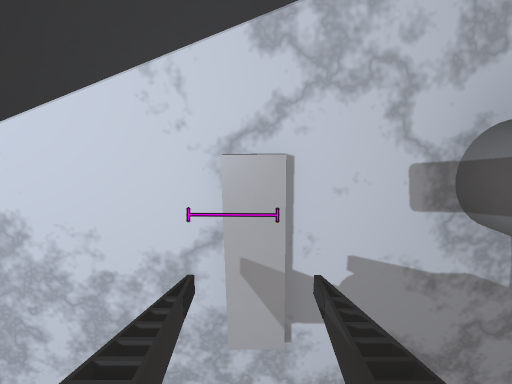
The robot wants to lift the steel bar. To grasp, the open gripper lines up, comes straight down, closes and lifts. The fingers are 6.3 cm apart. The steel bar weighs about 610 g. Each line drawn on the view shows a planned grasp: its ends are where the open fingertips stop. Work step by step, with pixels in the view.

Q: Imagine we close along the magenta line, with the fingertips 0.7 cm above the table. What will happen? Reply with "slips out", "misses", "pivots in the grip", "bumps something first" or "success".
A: Open fingertips: (188, 214) and (277, 215)
Way in: a finger hits the steel bar at (279, 209).
Answer: bumps something first
